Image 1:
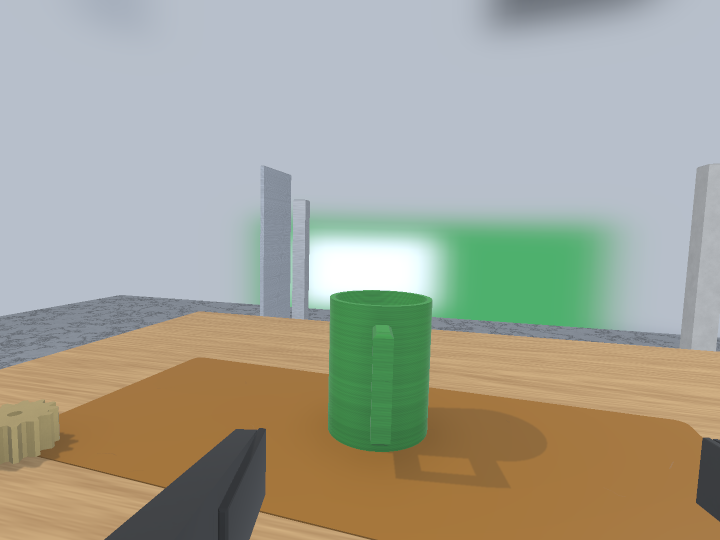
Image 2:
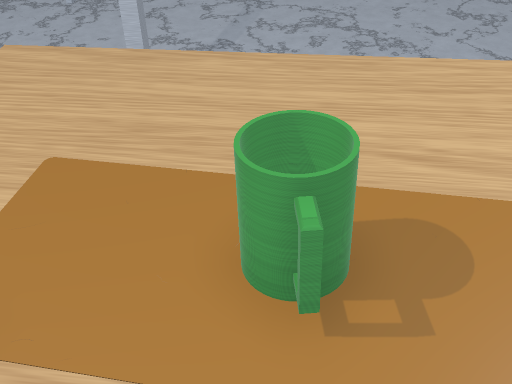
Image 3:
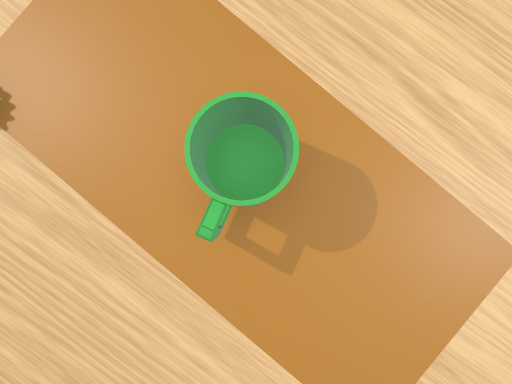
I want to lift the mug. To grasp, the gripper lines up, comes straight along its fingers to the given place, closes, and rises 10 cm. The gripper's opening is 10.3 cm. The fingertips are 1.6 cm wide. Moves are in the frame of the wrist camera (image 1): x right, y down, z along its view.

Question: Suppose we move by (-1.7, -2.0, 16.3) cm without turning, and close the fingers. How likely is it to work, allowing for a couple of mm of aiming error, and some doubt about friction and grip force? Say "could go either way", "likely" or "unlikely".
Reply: could go either way
